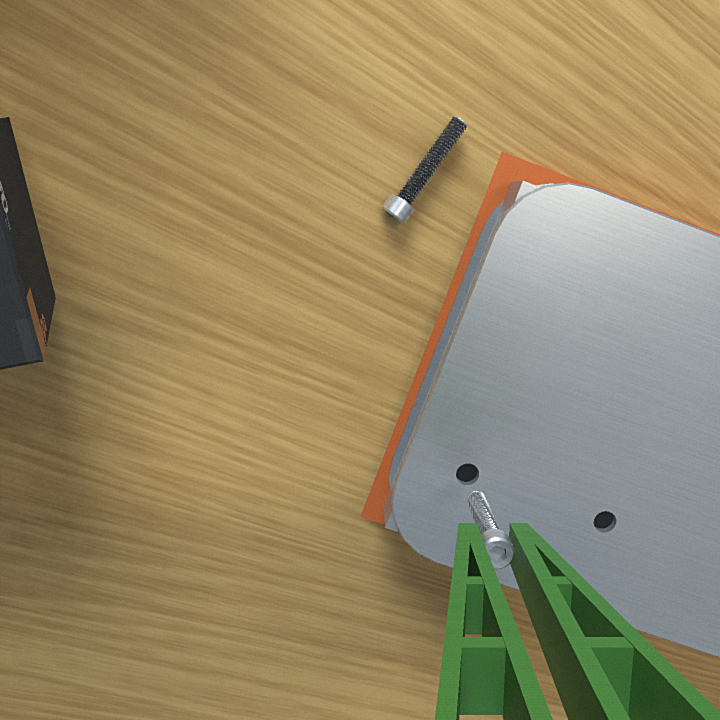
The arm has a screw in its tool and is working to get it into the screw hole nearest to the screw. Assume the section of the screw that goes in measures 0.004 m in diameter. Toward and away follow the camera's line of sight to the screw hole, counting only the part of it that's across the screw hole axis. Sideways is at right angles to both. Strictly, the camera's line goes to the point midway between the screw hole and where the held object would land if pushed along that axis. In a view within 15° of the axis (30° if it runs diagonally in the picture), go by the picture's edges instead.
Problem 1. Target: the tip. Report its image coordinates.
(476, 499)
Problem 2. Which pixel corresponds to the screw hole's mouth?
(467, 474)
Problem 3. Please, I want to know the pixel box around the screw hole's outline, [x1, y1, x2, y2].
[456, 463, 479, 485]
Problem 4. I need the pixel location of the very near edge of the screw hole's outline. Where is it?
(463, 464)
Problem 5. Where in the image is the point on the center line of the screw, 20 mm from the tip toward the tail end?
(493, 542)
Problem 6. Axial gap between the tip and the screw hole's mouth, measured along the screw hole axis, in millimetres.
10.9 mm
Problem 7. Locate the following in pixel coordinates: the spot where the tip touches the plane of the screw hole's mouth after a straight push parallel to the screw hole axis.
(469, 479)
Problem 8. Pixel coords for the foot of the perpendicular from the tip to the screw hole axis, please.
(474, 493)
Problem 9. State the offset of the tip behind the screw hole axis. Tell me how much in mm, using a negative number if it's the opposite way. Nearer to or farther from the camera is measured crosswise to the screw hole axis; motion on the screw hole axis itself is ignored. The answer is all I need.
1.4
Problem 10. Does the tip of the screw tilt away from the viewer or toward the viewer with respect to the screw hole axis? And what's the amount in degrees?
0 deg
